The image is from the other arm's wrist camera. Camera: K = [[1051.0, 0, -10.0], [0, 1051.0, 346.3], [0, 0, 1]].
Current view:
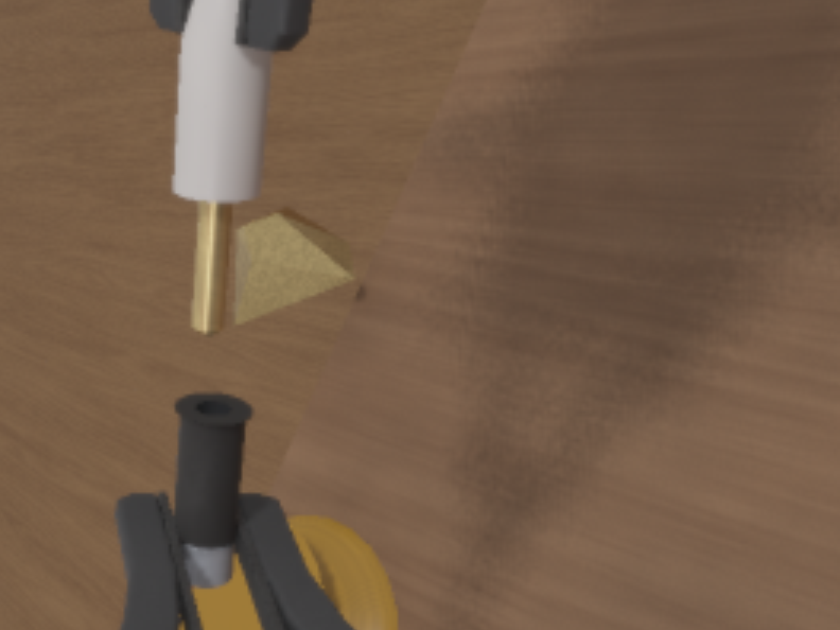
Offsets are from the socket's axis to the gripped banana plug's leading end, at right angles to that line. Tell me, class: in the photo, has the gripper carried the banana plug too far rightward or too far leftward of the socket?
It has carried it too far leftward.

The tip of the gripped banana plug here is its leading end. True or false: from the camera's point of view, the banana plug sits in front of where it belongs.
True
